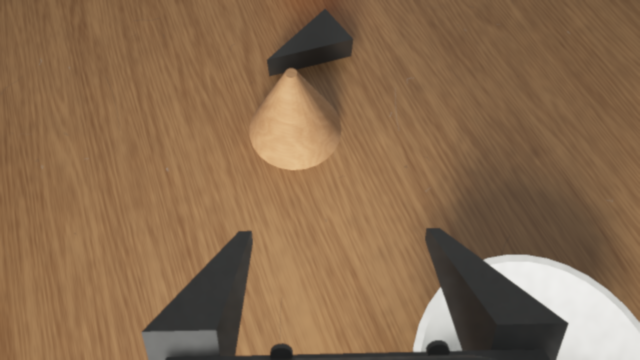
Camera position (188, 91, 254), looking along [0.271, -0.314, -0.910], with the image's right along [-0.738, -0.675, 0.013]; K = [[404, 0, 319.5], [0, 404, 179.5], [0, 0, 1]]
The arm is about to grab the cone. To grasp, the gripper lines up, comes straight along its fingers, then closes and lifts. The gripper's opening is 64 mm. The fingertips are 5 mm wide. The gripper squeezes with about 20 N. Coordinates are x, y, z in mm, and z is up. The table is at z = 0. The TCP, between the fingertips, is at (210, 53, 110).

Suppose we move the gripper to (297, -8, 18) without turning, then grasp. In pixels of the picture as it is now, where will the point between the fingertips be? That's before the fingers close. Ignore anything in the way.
(295, 127)

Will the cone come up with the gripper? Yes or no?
No
